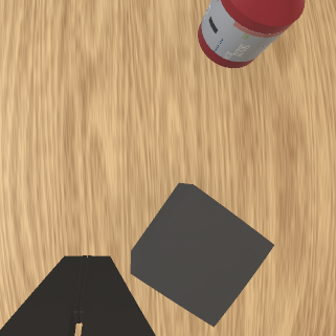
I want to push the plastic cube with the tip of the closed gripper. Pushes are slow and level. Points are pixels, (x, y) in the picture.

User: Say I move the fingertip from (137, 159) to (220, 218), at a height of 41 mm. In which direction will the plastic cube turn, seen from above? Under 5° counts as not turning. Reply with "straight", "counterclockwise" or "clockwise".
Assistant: clockwise
